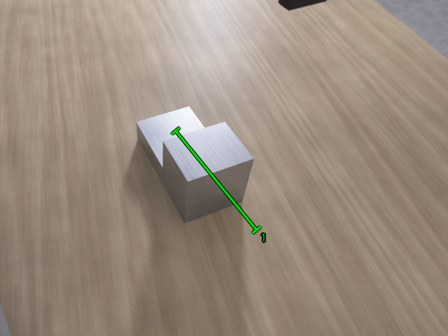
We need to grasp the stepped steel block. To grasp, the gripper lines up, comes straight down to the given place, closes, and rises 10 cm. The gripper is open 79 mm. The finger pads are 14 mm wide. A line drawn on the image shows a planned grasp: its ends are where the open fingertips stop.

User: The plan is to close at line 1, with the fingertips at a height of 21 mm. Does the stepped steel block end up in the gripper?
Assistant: Yes
